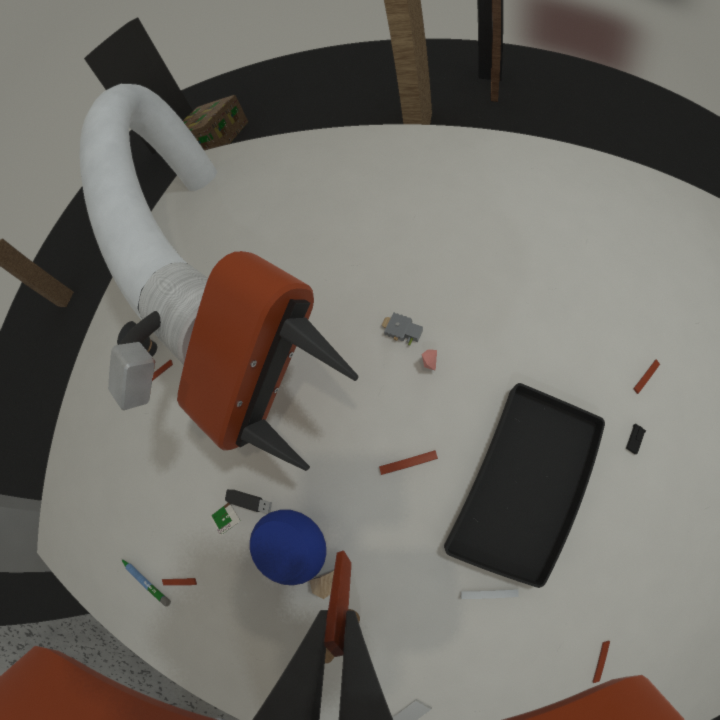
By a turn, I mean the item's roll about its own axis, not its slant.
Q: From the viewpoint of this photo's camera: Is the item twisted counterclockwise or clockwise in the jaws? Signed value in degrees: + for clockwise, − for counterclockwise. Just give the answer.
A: -25
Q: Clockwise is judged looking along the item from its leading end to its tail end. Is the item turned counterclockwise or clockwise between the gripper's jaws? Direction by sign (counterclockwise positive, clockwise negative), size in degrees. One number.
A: -25
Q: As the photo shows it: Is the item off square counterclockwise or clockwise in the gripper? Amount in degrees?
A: counterclockwise, 25°
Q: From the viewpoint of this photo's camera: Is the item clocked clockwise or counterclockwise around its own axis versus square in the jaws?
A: counterclockwise
